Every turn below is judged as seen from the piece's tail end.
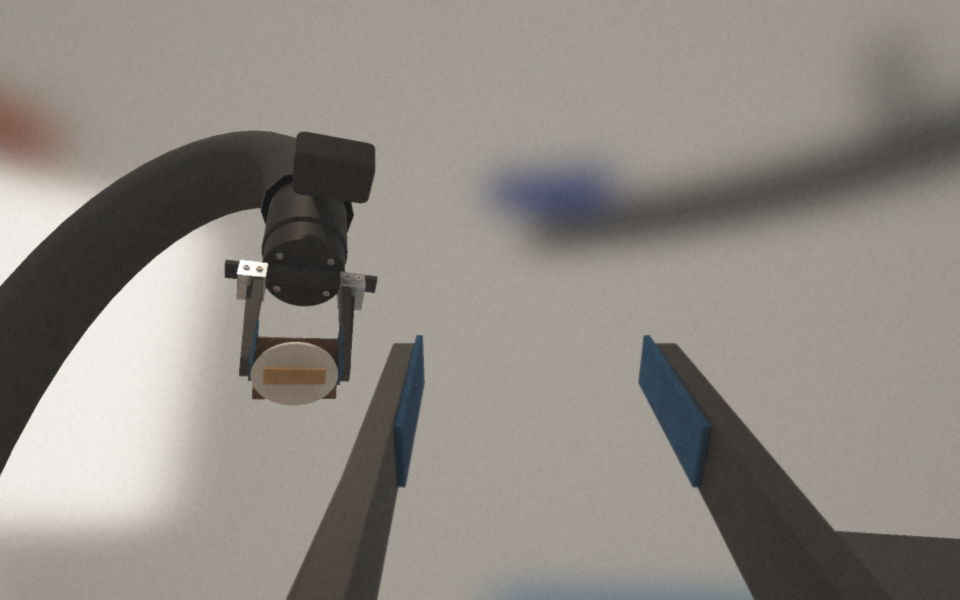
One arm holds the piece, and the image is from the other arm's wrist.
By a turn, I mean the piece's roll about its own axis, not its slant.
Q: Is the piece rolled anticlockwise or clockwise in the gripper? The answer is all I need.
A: clockwise
